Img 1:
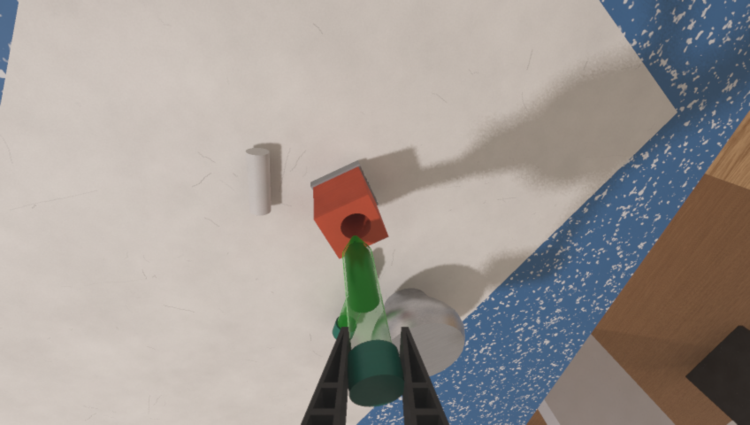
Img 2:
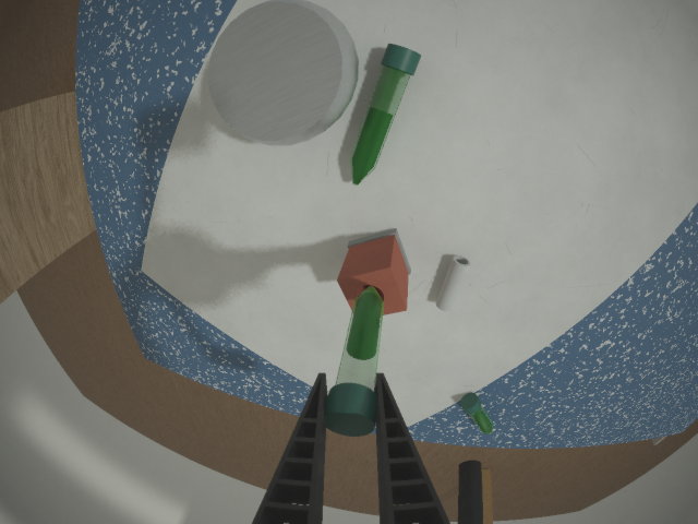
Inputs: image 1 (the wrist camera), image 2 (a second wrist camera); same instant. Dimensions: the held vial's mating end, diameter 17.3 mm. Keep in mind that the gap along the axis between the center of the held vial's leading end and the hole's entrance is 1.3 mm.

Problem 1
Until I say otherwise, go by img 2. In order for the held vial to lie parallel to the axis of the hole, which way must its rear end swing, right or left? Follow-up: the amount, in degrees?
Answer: 2° left
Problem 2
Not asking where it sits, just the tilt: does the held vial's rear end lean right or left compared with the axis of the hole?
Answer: right
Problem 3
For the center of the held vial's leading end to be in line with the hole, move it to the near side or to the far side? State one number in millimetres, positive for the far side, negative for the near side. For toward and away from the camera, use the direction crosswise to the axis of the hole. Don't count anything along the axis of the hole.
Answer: 8
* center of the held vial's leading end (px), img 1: x=354, y=238
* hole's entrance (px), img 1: x=355, y=226
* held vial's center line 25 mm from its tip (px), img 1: x=358, y=265
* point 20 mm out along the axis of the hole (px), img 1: x=360, y=246
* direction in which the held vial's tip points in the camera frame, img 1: [-0.15, -0.52, 0.84]
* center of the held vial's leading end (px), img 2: x=371, y=288
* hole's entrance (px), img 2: x=369, y=297
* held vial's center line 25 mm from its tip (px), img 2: x=367, y=315
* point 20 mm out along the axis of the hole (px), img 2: x=364, y=318
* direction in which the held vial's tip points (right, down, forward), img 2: [0.15, -0.50, 0.85]
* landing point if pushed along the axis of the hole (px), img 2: x=371, y=287
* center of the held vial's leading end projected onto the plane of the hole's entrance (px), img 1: x=354, y=237
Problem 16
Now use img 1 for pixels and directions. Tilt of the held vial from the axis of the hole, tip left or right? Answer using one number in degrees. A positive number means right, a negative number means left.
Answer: 2
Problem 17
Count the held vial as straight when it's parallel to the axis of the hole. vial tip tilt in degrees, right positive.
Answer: 2
